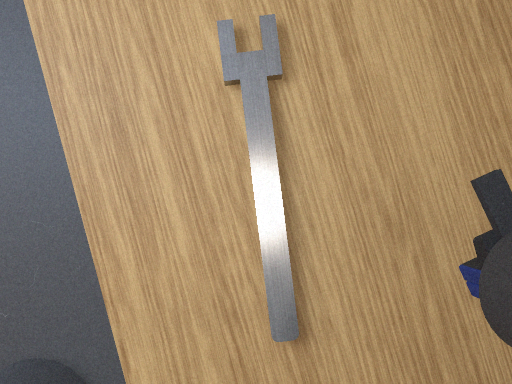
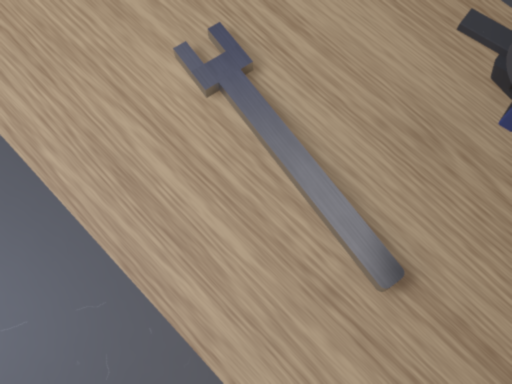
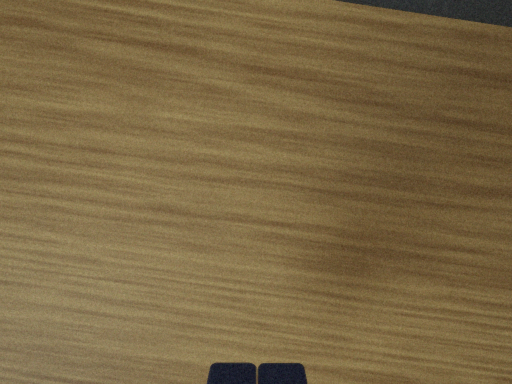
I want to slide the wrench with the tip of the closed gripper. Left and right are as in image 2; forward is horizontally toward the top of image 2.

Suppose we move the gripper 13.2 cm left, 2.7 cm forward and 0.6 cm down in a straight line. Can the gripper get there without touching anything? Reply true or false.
true
